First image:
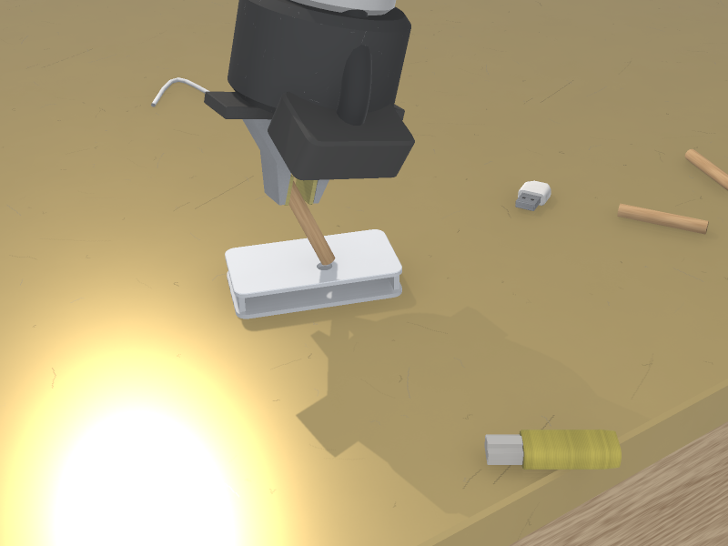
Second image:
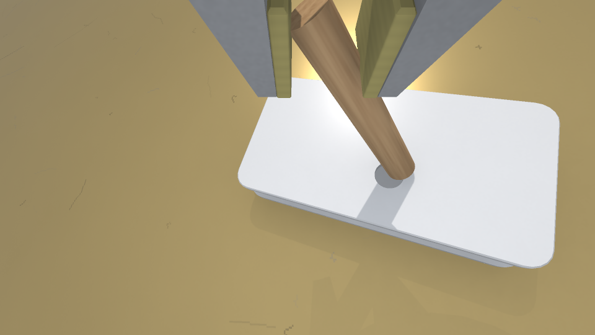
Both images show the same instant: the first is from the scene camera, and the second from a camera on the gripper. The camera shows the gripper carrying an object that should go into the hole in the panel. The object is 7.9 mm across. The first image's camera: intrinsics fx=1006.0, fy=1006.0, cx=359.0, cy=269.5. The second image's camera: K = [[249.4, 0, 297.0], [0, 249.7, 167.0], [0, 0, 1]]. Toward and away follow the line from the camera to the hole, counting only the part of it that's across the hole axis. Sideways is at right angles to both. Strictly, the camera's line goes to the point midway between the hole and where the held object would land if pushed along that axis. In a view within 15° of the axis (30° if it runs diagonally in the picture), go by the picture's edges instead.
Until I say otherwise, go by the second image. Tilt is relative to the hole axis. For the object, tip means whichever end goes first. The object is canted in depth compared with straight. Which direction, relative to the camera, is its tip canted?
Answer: Toward the camera

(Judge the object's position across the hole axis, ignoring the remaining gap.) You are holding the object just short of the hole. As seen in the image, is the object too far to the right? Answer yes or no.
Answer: Yes

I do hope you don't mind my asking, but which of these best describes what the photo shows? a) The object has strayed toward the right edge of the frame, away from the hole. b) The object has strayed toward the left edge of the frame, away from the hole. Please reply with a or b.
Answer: a

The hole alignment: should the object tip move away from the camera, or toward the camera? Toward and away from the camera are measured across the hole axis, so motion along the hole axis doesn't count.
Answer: Toward

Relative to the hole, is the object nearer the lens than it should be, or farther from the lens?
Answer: Farther

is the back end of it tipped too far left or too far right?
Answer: left

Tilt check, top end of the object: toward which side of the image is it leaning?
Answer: Left
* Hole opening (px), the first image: (324, 266)
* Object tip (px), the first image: (328, 260)
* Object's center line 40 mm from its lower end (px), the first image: (295, 200)
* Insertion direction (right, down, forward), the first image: [0.01, 0.84, 0.54]
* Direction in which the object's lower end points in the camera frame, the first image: [0.40, 0.76, 0.51]
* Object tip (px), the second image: (400, 167)
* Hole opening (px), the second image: (389, 174)
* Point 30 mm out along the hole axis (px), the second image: (401, 125)
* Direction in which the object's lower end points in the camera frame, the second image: [0.56, 0.47, 0.68]
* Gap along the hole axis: 1.7 mm
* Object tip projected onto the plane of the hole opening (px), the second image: (399, 169)
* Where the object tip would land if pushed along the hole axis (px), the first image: (328, 263)

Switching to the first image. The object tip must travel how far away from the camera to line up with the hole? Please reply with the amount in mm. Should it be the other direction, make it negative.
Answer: -2.8

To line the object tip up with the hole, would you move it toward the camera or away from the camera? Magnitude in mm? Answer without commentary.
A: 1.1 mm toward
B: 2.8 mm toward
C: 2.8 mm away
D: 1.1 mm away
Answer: B
